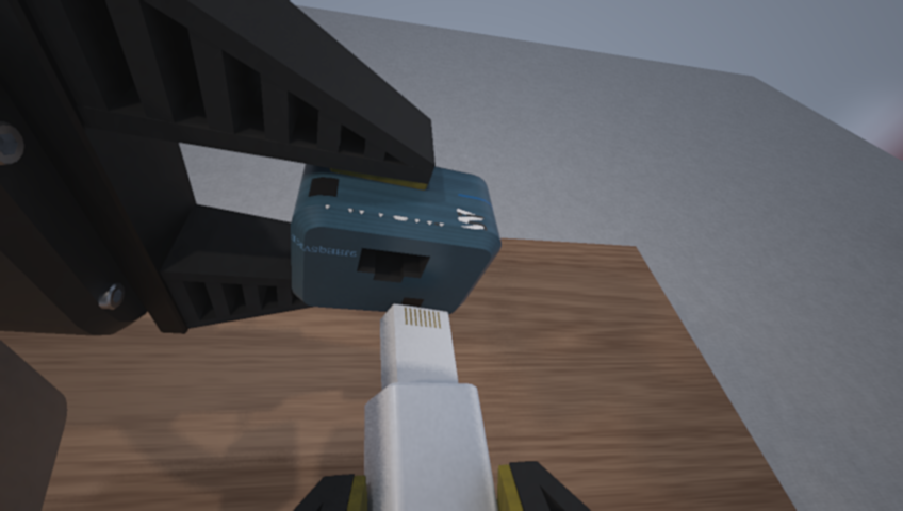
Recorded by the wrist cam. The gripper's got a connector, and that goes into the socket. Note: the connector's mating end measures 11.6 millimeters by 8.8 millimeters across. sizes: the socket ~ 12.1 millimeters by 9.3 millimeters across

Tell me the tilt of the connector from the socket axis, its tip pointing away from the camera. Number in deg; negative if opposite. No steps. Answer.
-2
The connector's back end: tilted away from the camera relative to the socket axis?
yes
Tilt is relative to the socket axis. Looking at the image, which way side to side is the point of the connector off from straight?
Left
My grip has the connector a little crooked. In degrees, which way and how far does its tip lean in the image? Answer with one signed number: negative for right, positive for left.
2°
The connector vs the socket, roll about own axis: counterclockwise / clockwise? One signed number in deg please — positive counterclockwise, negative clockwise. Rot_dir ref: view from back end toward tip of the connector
-12
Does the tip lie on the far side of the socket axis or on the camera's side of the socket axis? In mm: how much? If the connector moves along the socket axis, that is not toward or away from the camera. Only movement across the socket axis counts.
far side, 10.6 mm
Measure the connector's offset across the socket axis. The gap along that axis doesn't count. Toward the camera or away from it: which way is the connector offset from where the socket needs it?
Away
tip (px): (414, 315)
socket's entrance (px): (393, 264)
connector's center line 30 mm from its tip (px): (429, 498)
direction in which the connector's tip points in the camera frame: [-0.14, -0.81, 0.57]
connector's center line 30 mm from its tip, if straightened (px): (421, 498)
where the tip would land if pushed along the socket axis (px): (413, 294)
